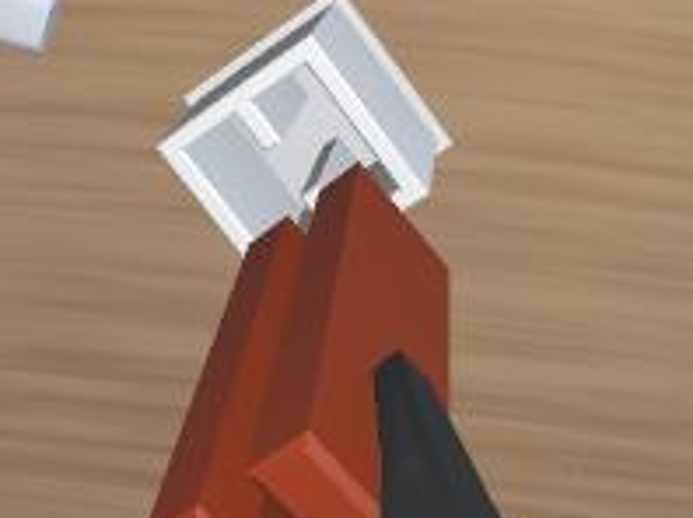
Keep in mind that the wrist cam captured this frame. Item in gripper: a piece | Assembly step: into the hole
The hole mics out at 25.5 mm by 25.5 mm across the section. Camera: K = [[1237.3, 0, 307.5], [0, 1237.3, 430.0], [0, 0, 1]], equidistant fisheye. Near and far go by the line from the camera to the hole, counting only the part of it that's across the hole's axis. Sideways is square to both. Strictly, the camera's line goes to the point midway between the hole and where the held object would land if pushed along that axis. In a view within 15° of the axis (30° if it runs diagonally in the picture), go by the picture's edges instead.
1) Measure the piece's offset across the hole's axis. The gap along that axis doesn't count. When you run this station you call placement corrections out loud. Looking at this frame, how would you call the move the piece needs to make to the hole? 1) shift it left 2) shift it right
1
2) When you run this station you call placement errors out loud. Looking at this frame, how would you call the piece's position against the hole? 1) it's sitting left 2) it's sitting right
2
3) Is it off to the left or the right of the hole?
right
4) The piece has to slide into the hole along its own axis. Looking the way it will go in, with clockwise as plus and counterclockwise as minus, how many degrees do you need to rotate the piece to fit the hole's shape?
+3°
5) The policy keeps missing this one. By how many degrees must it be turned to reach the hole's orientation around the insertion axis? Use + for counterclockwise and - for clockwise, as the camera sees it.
-3°
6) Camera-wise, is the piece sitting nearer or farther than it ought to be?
farther
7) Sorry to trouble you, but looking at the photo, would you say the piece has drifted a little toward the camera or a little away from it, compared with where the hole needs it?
away
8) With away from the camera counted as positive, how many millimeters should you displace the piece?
-6 mm
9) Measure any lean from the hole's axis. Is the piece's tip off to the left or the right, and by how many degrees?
The left, 3°
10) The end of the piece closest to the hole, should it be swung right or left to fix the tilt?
It should be swung right.
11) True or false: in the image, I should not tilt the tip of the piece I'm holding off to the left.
True
